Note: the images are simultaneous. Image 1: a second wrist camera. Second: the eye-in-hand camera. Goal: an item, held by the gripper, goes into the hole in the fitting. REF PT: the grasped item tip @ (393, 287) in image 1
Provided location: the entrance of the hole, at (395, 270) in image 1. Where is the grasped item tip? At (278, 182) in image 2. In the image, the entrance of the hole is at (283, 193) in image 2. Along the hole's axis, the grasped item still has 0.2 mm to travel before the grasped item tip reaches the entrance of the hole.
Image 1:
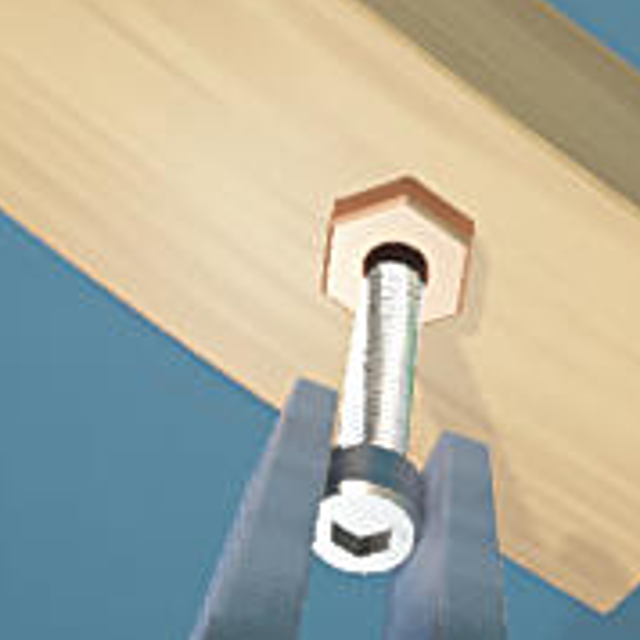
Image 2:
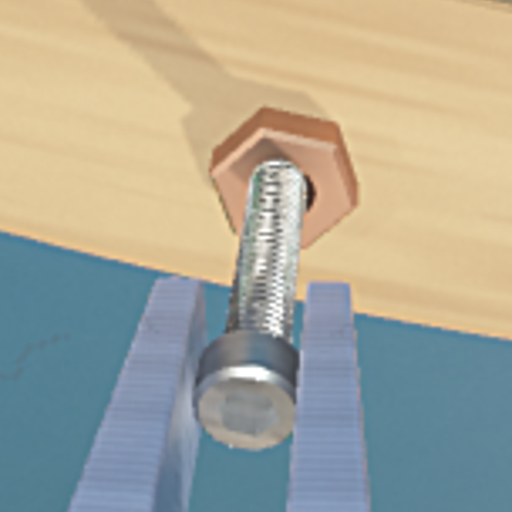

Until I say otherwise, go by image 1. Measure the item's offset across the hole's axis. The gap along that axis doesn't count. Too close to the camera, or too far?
Too far.
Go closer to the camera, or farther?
Closer.
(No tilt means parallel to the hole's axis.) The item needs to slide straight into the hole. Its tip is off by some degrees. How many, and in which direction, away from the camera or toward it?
2 degrees, toward the camera.
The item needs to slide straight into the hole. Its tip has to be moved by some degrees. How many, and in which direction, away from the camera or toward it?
2 degrees, away from the camera.
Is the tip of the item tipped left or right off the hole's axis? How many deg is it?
left, 1°
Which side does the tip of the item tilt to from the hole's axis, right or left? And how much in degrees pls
left, 1°
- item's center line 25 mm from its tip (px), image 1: (360, 533)
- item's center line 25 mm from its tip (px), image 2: (247, 413)
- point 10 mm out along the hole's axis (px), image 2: (278, 277)
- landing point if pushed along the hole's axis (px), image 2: (278, 180)
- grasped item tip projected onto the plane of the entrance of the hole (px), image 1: (393, 285)
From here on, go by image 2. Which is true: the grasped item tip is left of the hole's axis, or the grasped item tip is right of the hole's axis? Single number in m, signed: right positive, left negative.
0.000
